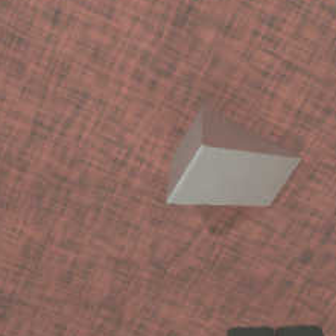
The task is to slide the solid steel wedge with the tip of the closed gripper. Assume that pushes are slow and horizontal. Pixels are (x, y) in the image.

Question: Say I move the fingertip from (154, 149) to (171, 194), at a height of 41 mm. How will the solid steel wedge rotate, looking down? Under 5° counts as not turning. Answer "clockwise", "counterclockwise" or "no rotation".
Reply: counterclockwise
